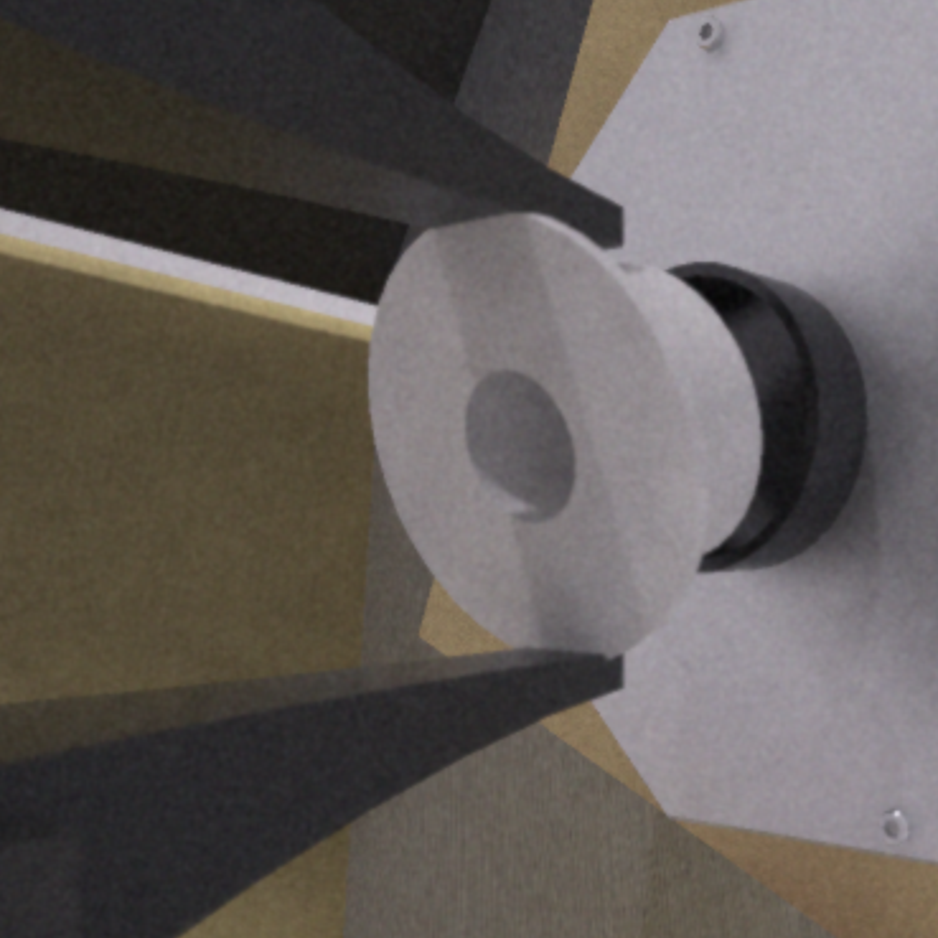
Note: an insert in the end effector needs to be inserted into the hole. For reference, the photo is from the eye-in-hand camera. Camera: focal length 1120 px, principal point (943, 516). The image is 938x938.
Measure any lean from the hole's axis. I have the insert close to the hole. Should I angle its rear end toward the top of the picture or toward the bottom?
Top
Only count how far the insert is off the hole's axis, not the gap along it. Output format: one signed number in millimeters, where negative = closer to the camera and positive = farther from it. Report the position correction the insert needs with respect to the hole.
2.7
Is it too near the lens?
Yes
